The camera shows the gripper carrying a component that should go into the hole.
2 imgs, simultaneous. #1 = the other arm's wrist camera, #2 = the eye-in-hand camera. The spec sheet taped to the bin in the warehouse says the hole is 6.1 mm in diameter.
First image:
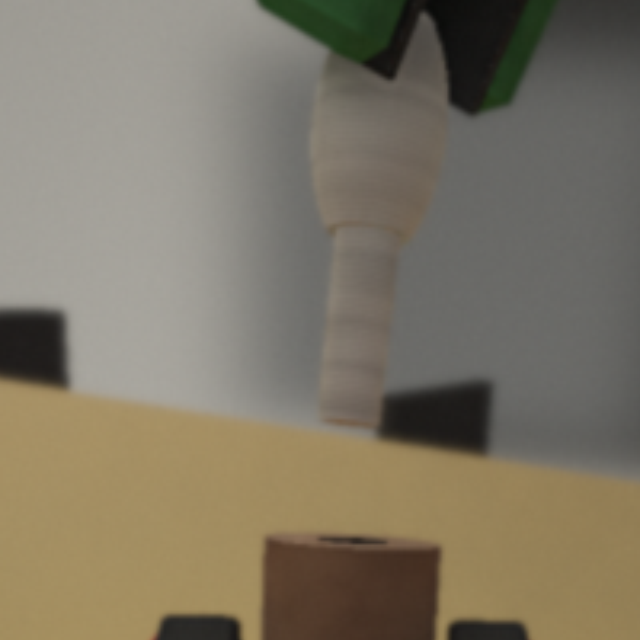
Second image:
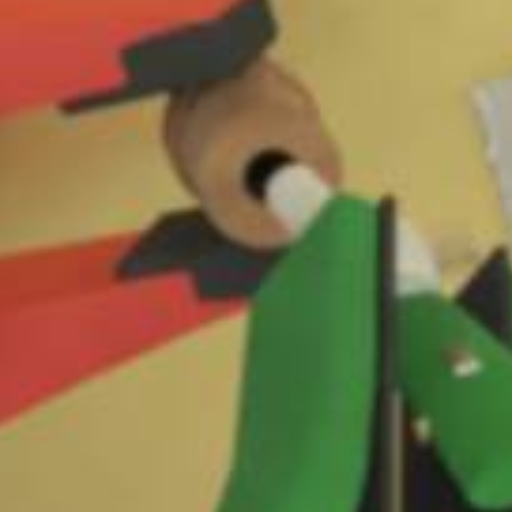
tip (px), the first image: [348, 423]
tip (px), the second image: [292, 191]
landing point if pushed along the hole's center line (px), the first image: [342, 539]
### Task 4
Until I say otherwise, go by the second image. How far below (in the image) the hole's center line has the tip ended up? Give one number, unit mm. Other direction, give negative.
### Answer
-1.0
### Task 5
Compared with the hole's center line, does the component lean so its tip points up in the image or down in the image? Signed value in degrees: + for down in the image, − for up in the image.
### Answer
-2
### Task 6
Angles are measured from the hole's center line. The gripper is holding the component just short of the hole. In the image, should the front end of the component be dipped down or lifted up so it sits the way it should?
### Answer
down
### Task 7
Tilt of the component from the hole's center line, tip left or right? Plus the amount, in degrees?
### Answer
left, 5°
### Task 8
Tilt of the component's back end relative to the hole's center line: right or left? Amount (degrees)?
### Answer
right, 5°
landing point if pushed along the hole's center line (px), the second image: [275, 167]
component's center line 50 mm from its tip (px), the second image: [489, 411]
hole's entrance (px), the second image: [271, 177]
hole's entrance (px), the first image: [353, 540]
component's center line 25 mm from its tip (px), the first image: [381, 111]
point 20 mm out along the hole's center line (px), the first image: [364, 294]
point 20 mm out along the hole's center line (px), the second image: [308, 232]
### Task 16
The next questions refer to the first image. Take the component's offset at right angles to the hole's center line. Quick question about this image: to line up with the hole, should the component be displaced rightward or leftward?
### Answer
It should be displaced rightward.
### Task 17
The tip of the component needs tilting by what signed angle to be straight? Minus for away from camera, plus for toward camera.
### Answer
-4°
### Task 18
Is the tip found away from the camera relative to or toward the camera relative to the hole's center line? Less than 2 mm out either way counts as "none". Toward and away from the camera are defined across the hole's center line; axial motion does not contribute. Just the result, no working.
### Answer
none
